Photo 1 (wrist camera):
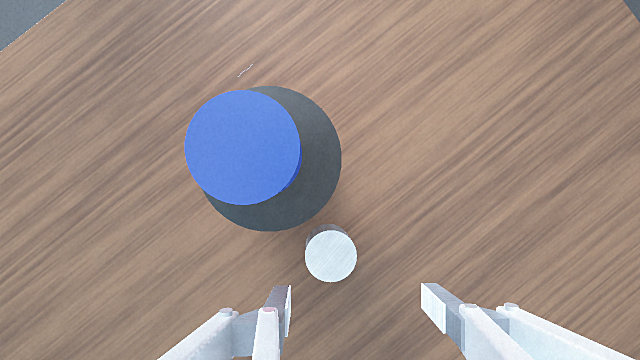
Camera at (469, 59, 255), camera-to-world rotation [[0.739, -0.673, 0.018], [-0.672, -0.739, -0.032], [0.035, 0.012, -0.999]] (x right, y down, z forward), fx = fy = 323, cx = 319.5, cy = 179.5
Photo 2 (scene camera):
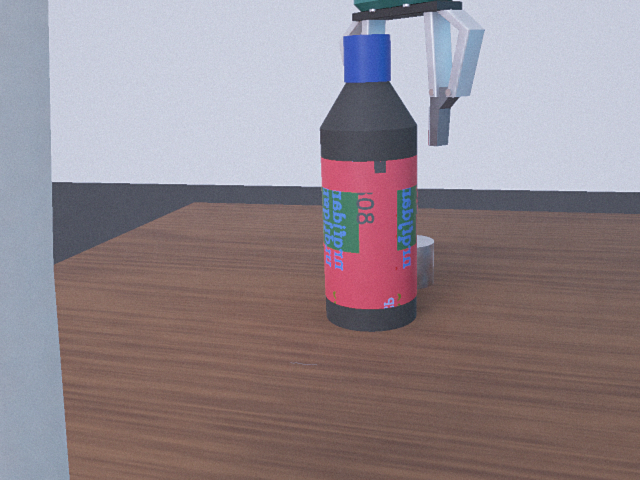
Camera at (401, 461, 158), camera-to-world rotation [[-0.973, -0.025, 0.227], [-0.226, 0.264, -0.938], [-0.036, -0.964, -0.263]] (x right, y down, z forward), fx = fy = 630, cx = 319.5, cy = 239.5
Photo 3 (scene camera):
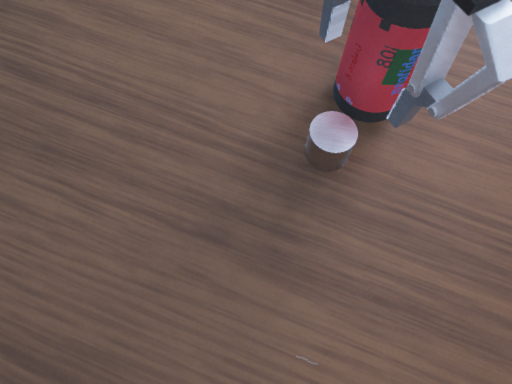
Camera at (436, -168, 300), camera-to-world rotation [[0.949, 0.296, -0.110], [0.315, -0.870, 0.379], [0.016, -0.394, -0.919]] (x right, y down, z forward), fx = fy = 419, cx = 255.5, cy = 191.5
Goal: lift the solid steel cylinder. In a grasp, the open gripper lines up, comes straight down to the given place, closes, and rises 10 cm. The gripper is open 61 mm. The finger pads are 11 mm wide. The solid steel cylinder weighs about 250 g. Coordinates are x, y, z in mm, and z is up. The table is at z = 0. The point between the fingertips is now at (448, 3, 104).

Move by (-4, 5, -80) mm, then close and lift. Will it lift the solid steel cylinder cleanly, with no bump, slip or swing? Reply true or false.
true

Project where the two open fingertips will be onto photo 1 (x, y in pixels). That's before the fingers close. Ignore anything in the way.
(288, 254) and (373, 253)

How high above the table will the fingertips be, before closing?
25 mm

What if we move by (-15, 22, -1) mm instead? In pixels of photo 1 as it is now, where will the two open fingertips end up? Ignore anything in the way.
(235, 284) and (366, 282)

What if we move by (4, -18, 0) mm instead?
(323, 320) and (451, 317)

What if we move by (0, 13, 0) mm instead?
(272, 277) and (402, 275)

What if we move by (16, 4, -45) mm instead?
(310, 247) and (410, 245)
